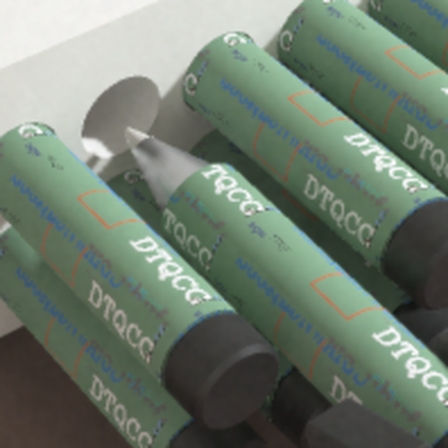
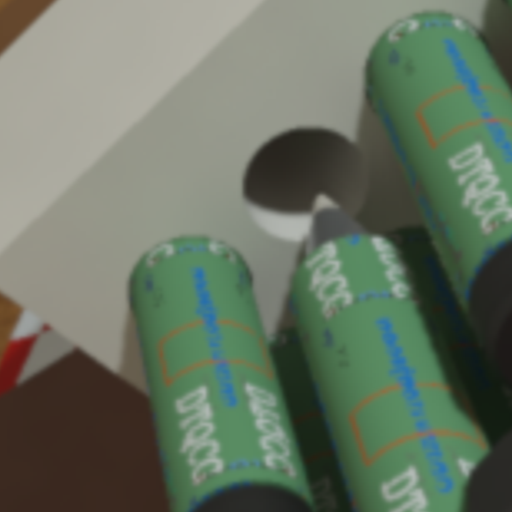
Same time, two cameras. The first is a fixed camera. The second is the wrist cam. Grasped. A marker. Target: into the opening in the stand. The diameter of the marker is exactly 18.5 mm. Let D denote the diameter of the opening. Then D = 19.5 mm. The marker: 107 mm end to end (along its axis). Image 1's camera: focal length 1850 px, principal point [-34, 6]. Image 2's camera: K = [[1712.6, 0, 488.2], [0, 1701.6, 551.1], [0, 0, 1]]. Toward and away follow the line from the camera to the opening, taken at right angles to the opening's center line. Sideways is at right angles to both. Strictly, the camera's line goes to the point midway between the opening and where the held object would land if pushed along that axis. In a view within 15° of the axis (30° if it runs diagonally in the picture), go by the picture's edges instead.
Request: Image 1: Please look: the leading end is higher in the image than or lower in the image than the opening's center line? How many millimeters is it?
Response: Lower, 1.4 mm

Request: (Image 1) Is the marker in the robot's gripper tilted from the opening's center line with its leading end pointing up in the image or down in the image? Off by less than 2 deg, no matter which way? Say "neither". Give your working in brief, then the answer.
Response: Leading end at [127, 131]
50 mm back along its center line: [283, 282]
If it were straight, that would be at [285, 277]
The difference has a component of 5.4 px down in the image
At about 5.43 px/mm, that's 5.4 / 5.43 = 1.0 mm
Its tail end leans asin(1.0 / 50) = 1° that way, so its leading end points up in the image
Final answer: neither

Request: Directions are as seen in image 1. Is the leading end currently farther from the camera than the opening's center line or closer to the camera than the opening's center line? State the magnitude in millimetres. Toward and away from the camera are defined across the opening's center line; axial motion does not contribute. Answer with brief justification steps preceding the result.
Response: Image 1: leading end at [127, 131], opening at [121, 116]
Image 2: leading end at [321, 200], opening at [306, 184]
Let g be the gap along the axis, d the offset away from image 1's camera, and s the offset downward in image 1
s ≈ 1.4 mm
In image 1 it looks 2.8 mm out along the axis: 0.78 g + 0.62 d = 2.8
In image 2 it looks 1.4 mm across the axis (right is positive): 0.87 d - 0.5 s = 1.4
Solving: g = 1.7 mm, d = 2.4 mm
Final answer: Farther, 2.4 mm
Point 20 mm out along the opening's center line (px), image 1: [181, 171]
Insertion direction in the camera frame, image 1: [-0.52, -0.49, 0.70]
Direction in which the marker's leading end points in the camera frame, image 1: [-0.51, -0.51, 0.69]
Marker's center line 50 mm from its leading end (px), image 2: [392, 397]
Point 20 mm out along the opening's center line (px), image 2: [330, 253]
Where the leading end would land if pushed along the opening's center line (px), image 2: [319, 194]
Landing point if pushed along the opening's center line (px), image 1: [122, 126]

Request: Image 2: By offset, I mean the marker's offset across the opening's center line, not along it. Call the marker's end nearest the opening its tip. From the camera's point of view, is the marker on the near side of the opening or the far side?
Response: The far side.

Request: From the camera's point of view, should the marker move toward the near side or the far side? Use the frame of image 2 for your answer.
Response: Toward the near side.

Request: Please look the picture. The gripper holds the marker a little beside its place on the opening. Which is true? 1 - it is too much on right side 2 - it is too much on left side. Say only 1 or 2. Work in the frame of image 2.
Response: 1
